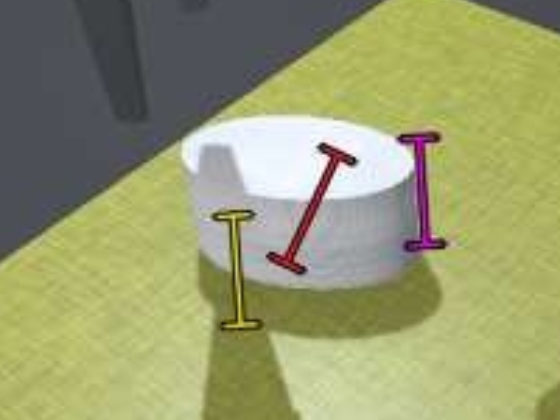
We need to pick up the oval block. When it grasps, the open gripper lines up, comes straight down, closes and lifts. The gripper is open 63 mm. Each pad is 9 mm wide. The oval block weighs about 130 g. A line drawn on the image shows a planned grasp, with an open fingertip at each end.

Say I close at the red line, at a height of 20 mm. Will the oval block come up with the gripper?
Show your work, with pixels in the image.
Open fingertips: (286, 263) and (337, 154)
Way in: clear.
The fingers overlap it by 23 mm from their tips.
Width at the pads: 47 mm
Once gripped, the pads press on it head-on.
Weight: about 130 g
Center of mass: (302, 201), 4 mm horizontally from the middle of where it's gripped
The pads can hold that.
Answer: Yes.
